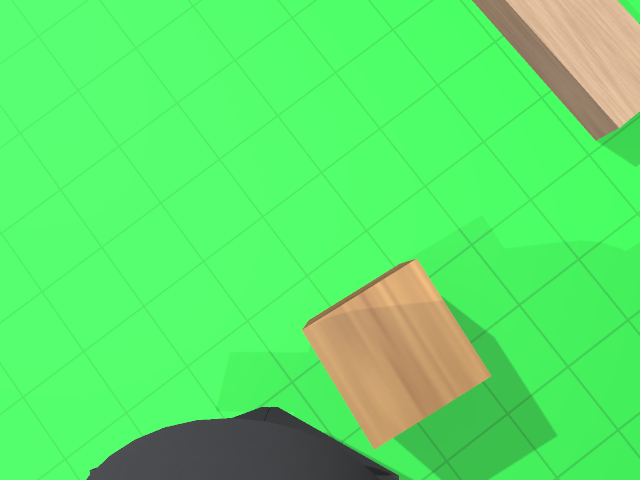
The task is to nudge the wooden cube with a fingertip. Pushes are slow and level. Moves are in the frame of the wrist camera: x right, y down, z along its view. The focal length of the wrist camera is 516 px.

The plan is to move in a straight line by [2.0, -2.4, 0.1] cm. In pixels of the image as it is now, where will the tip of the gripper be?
[339, 336]

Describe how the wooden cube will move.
It slides, and turns clockwise by about 15° (seen from above).

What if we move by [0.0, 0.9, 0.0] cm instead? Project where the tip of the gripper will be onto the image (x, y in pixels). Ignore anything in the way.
[270, 450]
